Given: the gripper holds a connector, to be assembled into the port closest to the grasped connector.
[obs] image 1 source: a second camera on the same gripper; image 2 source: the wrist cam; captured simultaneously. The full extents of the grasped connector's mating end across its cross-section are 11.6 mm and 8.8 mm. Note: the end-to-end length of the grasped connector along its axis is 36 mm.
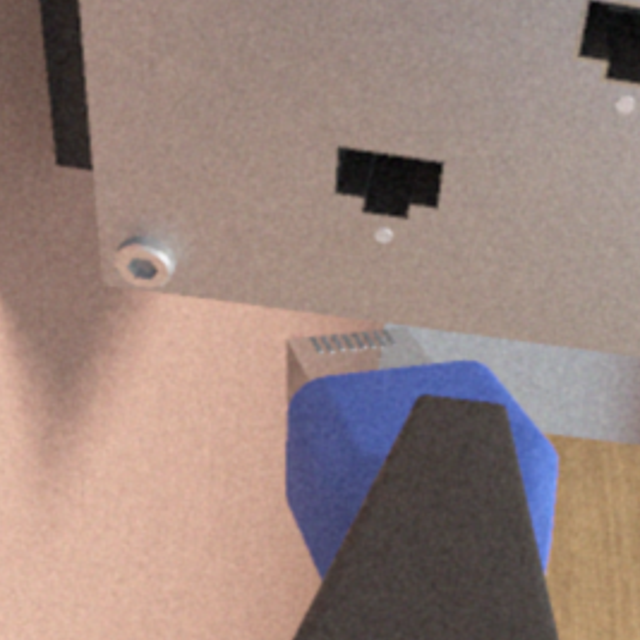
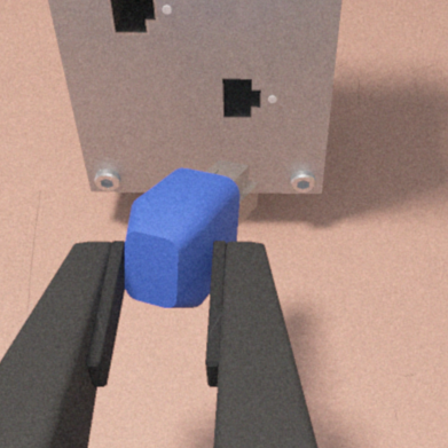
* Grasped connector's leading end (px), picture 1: (346, 362)
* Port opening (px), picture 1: (388, 178)
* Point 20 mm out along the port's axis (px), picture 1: (362, 295)
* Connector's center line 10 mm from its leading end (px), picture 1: (375, 410)
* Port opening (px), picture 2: (237, 98)
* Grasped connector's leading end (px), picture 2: (233, 188)
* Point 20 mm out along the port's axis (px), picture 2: (235, 155)
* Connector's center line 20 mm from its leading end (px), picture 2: (192, 228)
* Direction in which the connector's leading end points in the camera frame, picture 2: [0.33, -0.26, 0.91]
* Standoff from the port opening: 29.9 mm
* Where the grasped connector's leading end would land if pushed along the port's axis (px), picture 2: (236, 98)
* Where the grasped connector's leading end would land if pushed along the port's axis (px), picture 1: (388, 177)
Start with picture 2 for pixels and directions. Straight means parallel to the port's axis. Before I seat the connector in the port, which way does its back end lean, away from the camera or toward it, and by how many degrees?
Toward the camera, by 23 degrees.
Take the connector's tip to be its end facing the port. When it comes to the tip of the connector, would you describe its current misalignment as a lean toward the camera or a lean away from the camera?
Away
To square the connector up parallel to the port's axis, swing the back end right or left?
Right
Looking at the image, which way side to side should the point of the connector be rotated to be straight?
Left
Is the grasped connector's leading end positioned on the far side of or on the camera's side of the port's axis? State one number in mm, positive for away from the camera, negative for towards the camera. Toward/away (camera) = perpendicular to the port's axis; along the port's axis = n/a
0.1
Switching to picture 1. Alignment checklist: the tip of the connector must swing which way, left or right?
right
